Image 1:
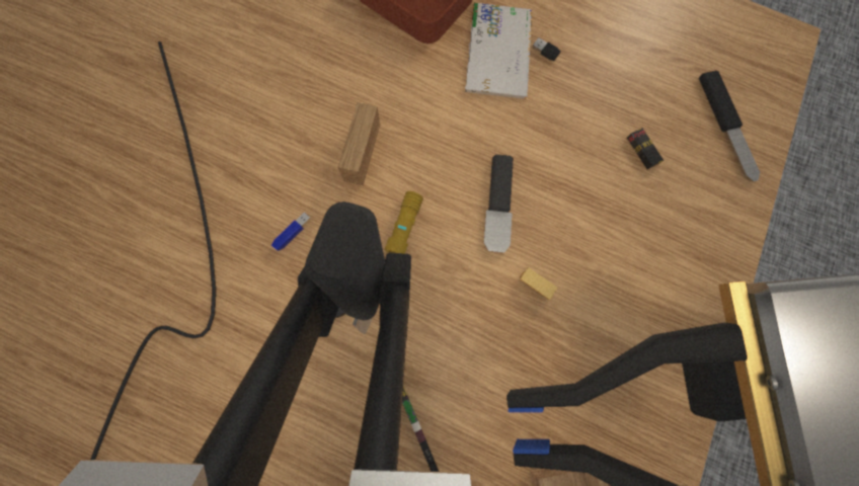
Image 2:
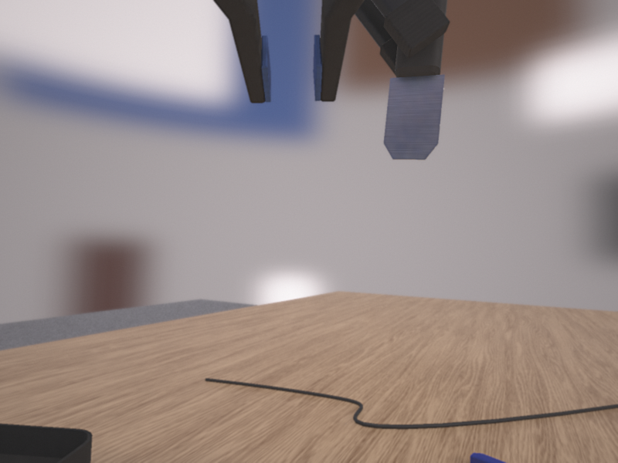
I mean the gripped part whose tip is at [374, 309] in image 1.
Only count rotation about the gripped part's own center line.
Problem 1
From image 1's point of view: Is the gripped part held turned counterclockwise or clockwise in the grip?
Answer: Clockwise
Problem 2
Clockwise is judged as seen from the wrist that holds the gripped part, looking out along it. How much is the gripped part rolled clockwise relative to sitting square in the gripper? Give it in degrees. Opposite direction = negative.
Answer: 15
